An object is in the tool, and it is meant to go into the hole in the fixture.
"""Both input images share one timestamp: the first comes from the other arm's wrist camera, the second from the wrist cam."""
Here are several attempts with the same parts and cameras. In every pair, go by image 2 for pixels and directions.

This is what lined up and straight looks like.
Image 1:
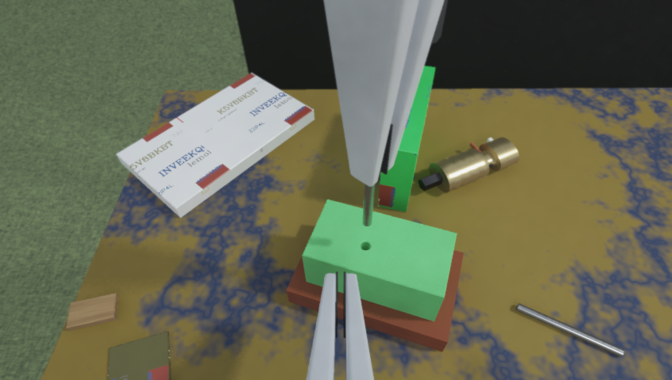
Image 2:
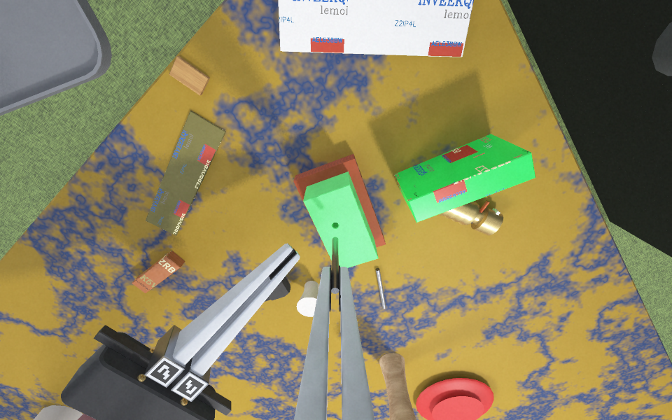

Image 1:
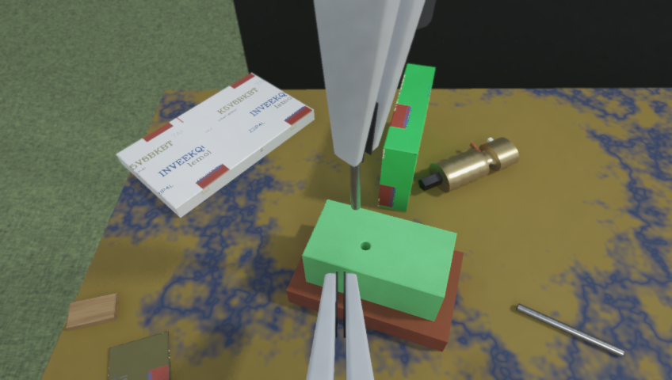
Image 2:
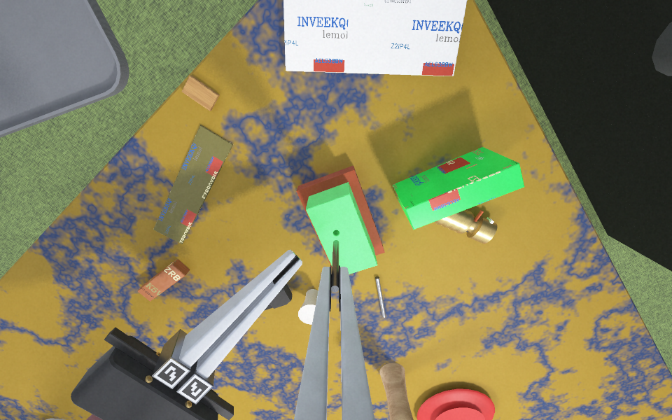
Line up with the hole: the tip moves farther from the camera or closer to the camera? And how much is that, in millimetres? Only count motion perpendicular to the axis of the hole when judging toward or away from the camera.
6.9 mm farther
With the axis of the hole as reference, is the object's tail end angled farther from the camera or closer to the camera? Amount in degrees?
1 degree closer
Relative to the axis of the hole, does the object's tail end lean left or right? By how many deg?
1 degree left
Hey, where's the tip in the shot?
[336, 242]
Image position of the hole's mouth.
[336, 233]
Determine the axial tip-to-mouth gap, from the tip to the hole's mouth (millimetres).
28.1

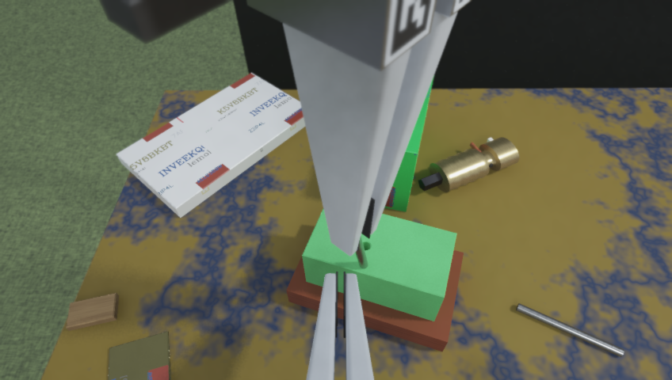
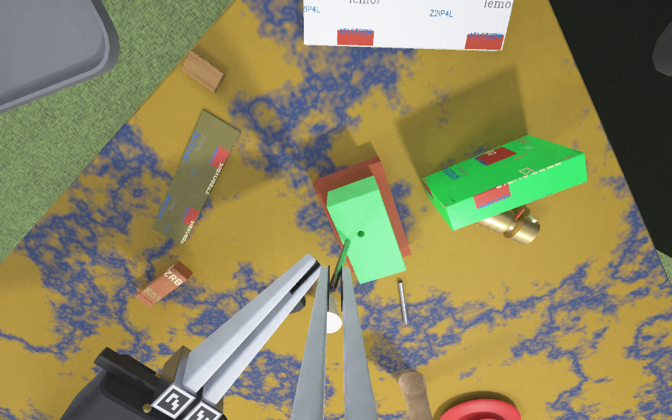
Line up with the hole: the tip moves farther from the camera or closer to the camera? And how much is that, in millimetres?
5.1 mm closer
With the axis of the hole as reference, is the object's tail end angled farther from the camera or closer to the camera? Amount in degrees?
2 degrees closer
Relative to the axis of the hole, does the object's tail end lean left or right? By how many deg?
11 degrees left
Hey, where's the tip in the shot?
[347, 242]
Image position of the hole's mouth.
[361, 234]
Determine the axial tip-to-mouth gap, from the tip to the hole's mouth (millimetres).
0.8

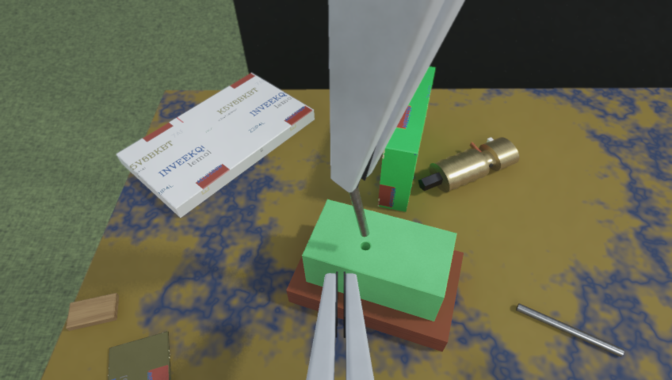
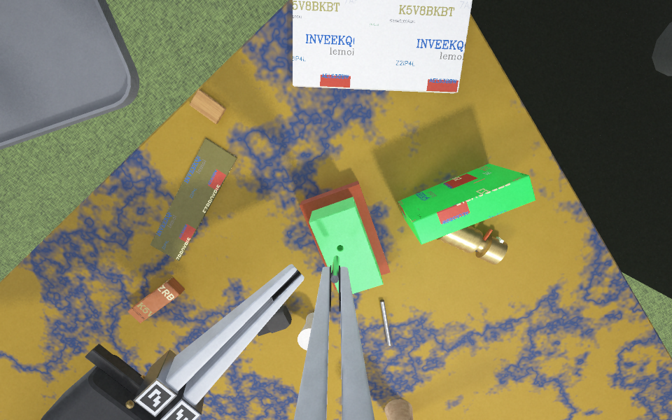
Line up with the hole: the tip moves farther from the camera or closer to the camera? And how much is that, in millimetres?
1.1 mm closer
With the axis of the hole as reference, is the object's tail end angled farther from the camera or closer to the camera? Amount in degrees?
14 degrees closer
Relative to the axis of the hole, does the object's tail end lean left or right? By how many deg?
1 degree left
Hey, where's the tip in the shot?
[336, 258]
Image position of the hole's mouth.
[340, 248]
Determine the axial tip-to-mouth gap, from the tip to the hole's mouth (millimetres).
16.1

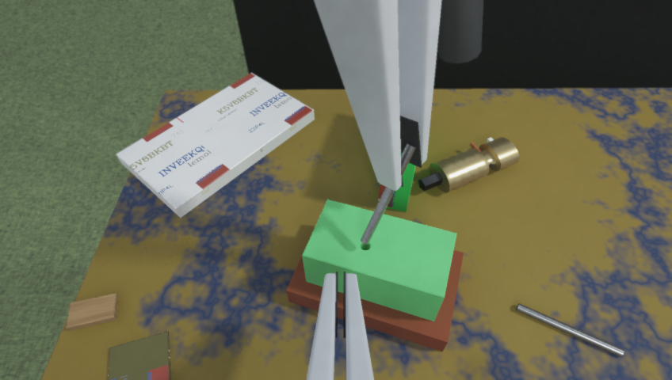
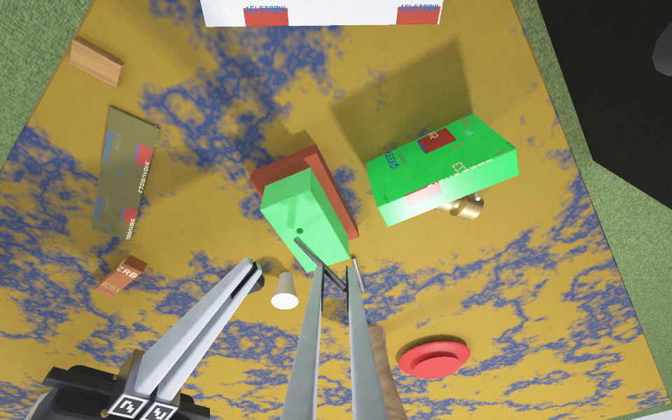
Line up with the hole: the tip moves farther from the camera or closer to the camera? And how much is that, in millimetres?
1.1 mm closer
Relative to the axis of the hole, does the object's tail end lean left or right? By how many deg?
34 degrees right
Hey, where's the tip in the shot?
[296, 239]
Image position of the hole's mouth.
[299, 231]
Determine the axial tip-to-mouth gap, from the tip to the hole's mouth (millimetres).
7.3
